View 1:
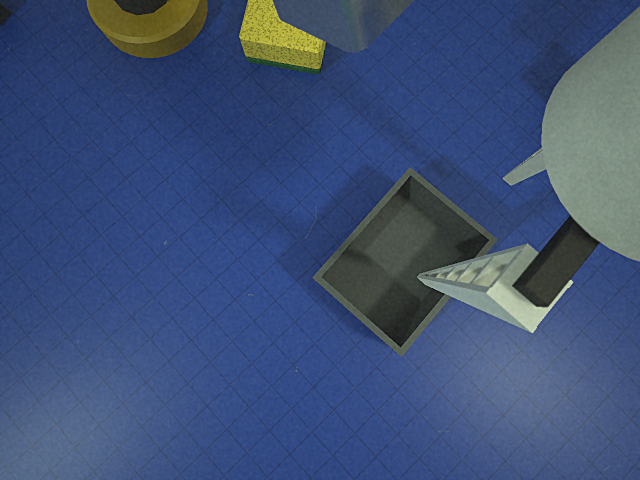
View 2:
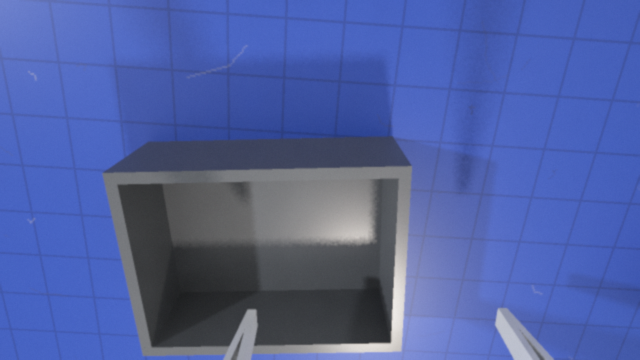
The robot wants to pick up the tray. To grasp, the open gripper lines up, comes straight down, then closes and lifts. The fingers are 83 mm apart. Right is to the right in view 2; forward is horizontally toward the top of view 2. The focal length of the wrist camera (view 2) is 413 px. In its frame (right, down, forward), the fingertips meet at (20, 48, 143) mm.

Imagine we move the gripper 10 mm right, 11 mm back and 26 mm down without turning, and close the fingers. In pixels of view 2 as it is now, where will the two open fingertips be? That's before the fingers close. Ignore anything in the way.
(290, 297) and (490, 296)

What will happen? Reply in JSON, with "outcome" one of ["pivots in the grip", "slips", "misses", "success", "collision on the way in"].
{"outcome": "success"}

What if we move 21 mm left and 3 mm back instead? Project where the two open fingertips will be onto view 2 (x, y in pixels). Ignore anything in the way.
(198, 324) and (436, 323)

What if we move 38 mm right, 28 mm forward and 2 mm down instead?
(368, 243) and (624, 241)

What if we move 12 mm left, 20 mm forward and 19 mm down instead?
(228, 240) and (451, 239)

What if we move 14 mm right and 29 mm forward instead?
(296, 245) and (554, 243)

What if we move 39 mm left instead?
(143, 317) and (382, 316)
